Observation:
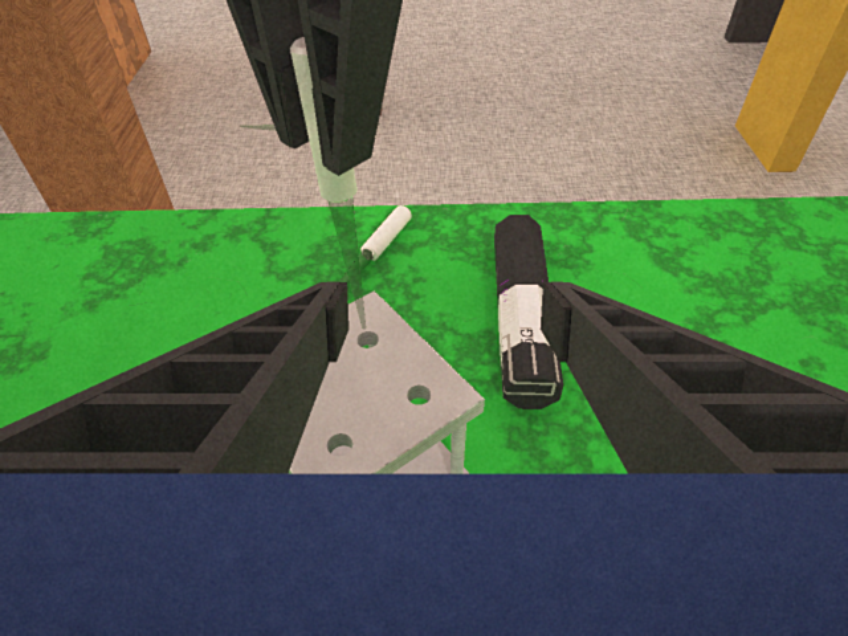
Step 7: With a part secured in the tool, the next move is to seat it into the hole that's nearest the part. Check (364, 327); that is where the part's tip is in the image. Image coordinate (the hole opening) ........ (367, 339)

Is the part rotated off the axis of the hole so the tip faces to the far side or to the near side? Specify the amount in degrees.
Near side, 3°
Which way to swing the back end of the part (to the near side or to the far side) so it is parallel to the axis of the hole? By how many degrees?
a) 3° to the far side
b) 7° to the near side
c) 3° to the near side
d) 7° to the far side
c
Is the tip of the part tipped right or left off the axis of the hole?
Right
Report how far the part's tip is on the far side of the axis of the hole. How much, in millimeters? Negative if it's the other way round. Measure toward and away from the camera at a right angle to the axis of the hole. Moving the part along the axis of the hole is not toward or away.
3.0
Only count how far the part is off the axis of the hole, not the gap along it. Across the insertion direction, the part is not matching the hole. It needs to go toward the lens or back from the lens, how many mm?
Toward the lens, 3.0 mm.
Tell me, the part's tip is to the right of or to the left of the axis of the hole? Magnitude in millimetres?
Left, 0.7 mm
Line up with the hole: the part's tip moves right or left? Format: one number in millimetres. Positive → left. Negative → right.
-0.7
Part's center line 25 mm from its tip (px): (354, 273)
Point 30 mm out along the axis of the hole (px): (359, 277)
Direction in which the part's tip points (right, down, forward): [0.06, 0.71, 0.70]
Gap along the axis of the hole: 3.0 mm
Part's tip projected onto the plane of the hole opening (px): (364, 333)
